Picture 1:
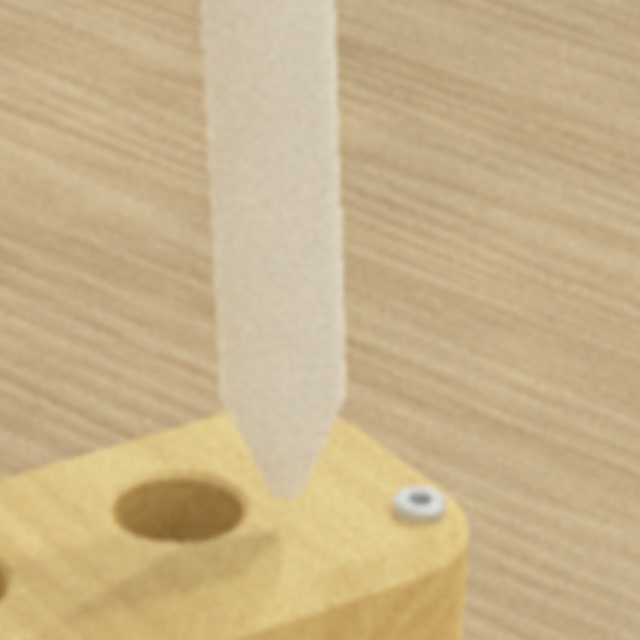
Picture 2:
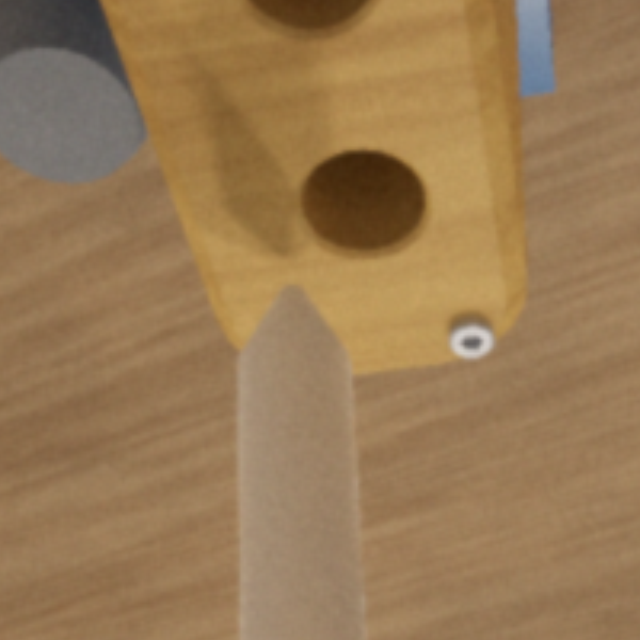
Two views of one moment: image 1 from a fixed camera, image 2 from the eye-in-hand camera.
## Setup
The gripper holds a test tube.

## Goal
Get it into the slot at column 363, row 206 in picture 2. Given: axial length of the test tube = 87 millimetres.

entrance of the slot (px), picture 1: [178, 505]
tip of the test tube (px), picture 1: [287, 492]
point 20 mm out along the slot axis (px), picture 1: [181, 282]
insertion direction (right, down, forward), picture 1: [-0.02, 0.87, 0.49]
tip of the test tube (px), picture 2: [292, 295]
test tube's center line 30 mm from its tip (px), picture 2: [300, 568]
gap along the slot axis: 3.3 mm
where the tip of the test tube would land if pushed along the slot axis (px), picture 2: [293, 267]
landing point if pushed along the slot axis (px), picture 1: [285, 527]
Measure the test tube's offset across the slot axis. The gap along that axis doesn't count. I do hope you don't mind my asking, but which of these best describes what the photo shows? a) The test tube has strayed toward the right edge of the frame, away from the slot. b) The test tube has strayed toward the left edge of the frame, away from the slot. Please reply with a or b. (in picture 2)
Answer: b
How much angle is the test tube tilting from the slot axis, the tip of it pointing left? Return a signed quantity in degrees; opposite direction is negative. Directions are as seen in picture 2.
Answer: 3.3
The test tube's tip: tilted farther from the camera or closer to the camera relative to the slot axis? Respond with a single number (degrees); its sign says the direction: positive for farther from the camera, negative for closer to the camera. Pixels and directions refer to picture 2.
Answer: 2.7
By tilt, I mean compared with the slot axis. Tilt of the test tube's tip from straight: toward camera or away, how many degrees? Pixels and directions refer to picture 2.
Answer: Away, 2.7°
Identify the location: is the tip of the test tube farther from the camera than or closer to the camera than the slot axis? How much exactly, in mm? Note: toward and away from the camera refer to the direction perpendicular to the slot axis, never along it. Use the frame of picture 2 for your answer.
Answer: farther, 7.0 mm
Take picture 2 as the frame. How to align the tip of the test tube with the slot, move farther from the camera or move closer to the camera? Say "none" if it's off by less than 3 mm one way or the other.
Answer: closer
